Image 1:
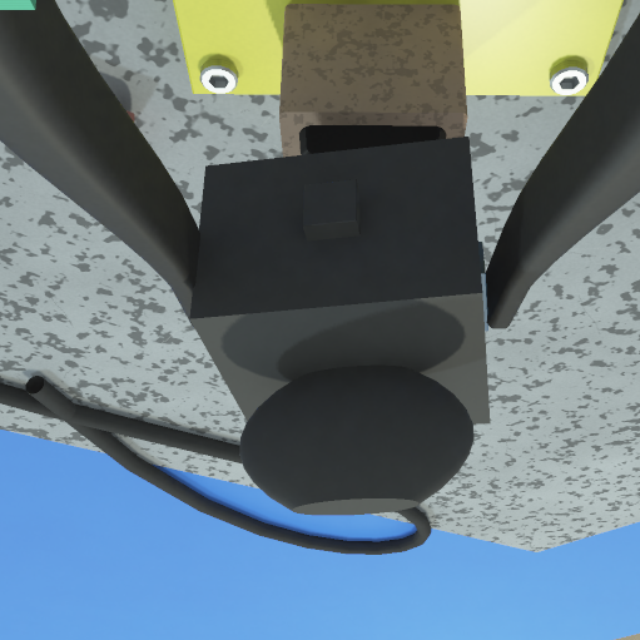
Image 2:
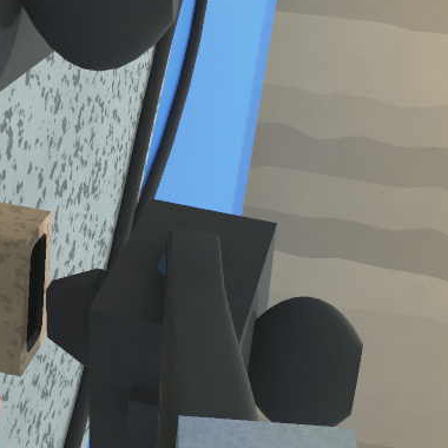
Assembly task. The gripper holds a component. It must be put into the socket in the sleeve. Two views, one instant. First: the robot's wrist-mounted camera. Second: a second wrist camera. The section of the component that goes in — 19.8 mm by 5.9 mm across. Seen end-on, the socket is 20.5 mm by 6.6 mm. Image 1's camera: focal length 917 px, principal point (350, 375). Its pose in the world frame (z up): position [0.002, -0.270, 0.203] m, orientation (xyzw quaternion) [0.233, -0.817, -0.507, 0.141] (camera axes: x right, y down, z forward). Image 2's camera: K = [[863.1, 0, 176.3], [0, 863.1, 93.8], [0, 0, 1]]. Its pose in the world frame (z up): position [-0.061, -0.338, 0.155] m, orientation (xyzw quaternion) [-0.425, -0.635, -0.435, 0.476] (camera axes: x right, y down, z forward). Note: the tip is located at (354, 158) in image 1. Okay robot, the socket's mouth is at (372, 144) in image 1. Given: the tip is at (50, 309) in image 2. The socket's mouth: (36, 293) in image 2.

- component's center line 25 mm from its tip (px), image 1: (354, 293)
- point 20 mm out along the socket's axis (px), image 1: (373, 252)
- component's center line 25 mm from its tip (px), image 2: (178, 338)
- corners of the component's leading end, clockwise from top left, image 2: (53, 279), (54, 326), (47, 338), (45, 290)
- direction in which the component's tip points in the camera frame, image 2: [-0.96, -0.16, 0.23]
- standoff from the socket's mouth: 3 mm
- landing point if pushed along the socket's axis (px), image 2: (36, 306)
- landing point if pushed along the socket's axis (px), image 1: (354, 144)
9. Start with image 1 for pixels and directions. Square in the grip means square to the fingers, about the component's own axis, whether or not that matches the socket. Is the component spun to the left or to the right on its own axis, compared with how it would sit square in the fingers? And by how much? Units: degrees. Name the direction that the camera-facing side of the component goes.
9° left
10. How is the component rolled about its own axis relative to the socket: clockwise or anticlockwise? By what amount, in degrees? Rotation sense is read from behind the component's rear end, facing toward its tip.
9° anticlockwise
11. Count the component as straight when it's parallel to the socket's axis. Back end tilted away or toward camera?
toward
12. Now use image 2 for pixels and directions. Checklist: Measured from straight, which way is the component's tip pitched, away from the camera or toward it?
The tip is pitched 3° away from the camera.
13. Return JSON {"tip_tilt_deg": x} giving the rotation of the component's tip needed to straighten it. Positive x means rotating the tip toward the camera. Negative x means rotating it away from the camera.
{"tip_tilt_deg": 3}
